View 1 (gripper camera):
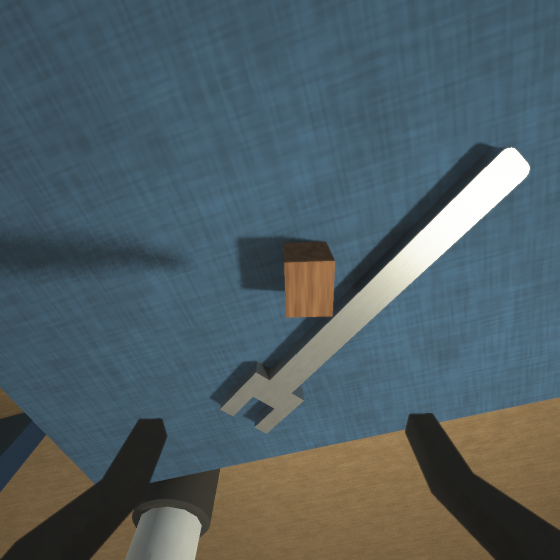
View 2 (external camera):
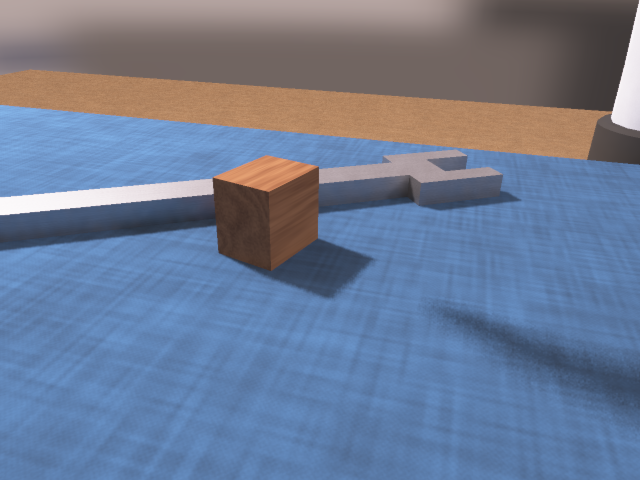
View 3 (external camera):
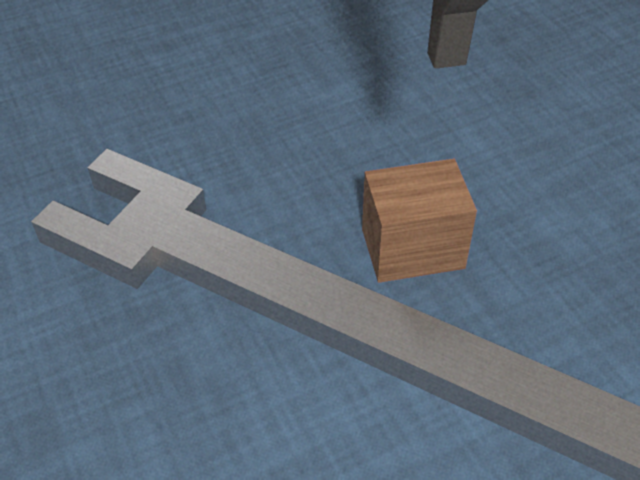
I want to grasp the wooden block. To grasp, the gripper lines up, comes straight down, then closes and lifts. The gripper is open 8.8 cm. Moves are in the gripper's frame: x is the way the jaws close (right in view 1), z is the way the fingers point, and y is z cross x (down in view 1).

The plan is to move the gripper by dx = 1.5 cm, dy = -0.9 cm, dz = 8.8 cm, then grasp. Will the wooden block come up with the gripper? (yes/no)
no
